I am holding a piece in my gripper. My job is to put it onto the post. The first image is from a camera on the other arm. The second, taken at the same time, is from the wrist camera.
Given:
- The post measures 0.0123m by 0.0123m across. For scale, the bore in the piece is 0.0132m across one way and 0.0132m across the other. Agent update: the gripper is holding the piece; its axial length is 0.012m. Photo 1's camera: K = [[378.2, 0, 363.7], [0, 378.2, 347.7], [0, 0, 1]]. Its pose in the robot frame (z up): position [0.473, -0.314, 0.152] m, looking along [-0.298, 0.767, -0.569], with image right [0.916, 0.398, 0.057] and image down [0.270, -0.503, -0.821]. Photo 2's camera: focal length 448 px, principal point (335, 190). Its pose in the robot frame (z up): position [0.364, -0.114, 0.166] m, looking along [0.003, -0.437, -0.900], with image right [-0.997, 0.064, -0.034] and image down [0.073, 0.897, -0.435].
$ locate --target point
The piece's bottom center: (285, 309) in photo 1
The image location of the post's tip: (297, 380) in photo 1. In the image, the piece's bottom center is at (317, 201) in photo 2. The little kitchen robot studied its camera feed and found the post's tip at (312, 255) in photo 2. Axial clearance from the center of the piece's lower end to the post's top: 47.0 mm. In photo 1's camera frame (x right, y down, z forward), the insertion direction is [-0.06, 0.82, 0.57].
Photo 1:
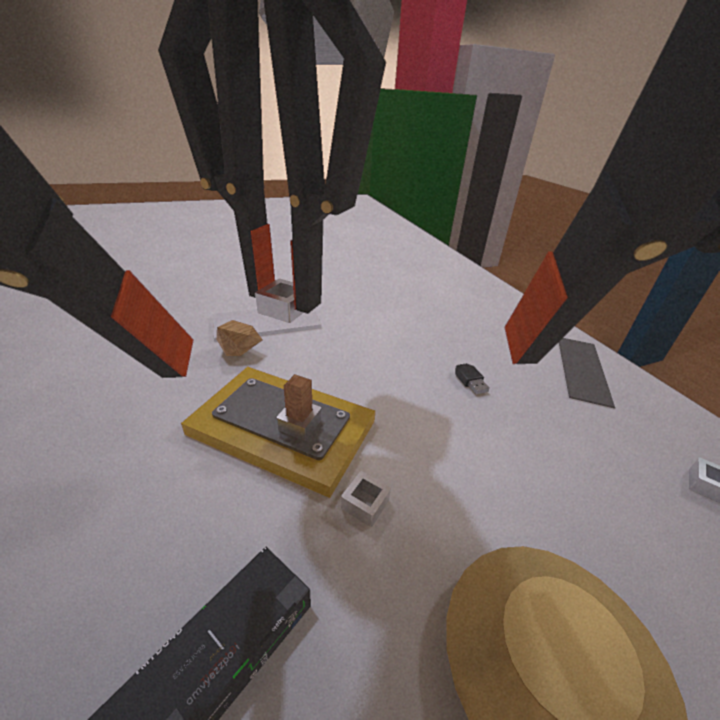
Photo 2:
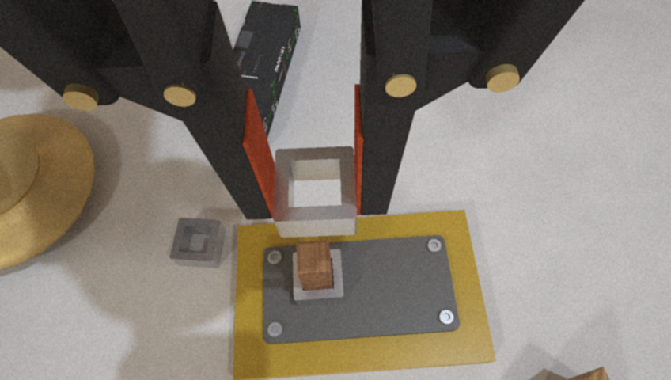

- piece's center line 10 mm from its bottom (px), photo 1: (283, 292)
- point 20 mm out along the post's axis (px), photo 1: (296, 353)
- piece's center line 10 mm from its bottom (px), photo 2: (315, 185)
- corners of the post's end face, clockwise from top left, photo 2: (299, 244), (324, 242), (325, 266), (300, 268)
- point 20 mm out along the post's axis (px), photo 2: (307, 237)
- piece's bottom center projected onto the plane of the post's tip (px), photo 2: (326, 253)
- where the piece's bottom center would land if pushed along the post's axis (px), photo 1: (289, 378)
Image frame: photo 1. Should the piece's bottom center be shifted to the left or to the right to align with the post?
right
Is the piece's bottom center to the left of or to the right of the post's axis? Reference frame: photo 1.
left
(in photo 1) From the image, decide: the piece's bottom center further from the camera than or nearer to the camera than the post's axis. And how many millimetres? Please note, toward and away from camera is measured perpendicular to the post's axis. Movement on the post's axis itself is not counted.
further, 2.6 mm
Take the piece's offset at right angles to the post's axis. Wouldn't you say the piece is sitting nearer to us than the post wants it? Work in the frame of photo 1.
No
